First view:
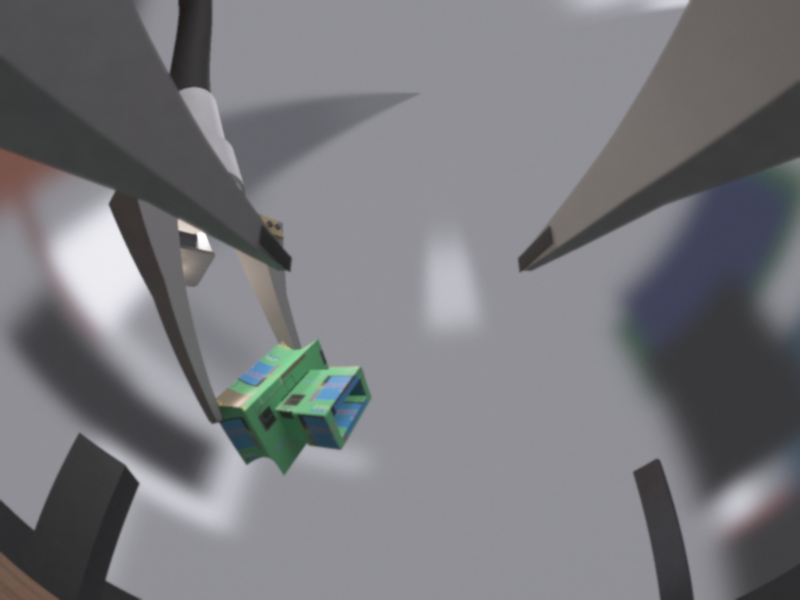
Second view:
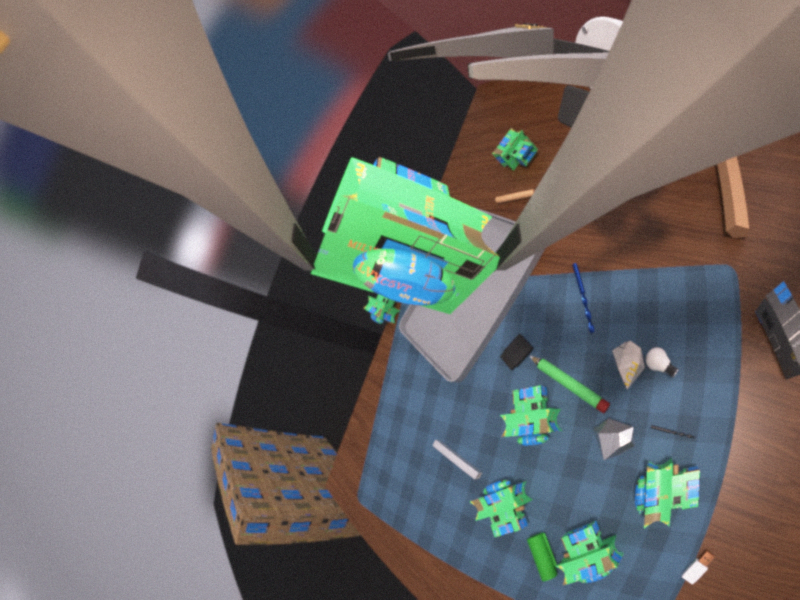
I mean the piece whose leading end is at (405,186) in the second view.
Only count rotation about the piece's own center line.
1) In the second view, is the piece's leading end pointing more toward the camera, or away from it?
away
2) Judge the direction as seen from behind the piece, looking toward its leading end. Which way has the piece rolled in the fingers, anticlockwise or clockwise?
clockwise
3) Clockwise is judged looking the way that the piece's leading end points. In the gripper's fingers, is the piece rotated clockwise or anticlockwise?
clockwise
